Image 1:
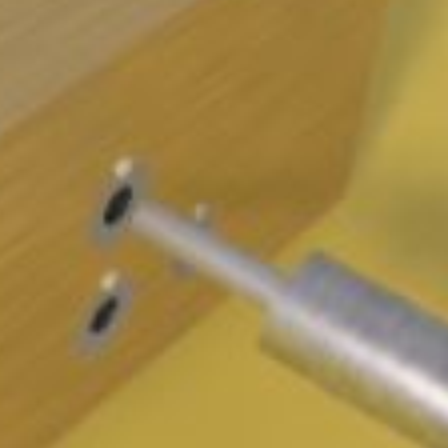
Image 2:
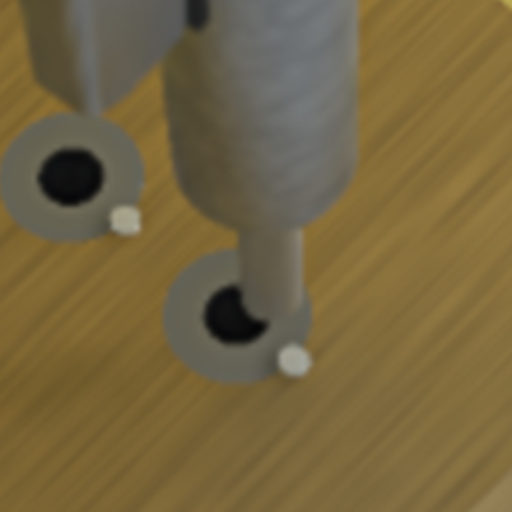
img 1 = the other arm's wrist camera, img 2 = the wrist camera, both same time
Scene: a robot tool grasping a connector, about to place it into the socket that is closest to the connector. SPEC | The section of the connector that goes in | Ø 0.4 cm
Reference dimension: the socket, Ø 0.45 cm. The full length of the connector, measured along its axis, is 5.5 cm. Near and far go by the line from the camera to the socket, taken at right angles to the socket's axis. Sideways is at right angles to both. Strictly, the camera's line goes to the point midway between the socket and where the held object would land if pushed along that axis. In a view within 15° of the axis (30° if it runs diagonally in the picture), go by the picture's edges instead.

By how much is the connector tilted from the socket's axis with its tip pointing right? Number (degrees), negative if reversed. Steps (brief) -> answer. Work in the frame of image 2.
Tip at (272, 298)
30 mm back along its center line: (257, 33)
If it were straight, that would be at (264, 31)
The difference has a component of 7.0 px left
At about 18.45 px/mm, that's 7.0 / 18.45 = 0.4 mm
Its tail end leans asin(0.4 / 30) = 1° that way, so its tip points right
Answer: 1
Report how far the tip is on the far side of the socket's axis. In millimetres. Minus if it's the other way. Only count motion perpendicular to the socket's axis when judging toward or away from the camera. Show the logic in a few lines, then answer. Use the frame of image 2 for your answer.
Image 2: tip at (272, 298), socket at (237, 315)
Image 1: tip at (138, 211), socket at (118, 205)
Let g be the gap along the axis, d the offset away from image 2's camera, and s the offset to the right in image 2
s ≈ 2.3 mm
In image 2 it looks 0.9 mm out along the axis: 0.47 g + 0.89 d - 0.01 s = 0.9
In image 1 it looks 1.9 mm out along the axis: 0.91 g + 0.01 d - 0.42 s = 1.9
Solving: g = 3.2 mm, d = -0.6 mm
Answer: -0.6
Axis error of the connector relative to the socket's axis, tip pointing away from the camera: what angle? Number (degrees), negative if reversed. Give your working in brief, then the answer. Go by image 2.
If it were straight, the connector would be seen about 28° from end-on
It's seen about 28° from end-on
Its tail end leans 28 - 28 = 0°
Answer: 0
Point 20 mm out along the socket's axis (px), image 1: (285, 304)
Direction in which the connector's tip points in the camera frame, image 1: [-0.78, -0.39, 0.48]
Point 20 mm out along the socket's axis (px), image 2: (228, 153)
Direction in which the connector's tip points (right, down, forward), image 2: [0.05, 0.30, 0.95]
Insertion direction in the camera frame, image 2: [0.04, 0.31, 0.95]
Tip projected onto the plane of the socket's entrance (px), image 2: (273, 321)
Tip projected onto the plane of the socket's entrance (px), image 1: (112, 195)
